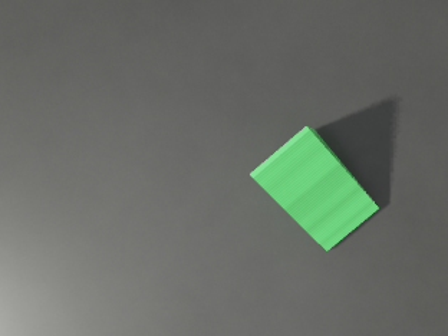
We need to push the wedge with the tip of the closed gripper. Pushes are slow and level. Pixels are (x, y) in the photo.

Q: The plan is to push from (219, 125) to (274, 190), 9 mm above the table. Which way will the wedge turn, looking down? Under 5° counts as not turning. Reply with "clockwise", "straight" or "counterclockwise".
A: counterclockwise
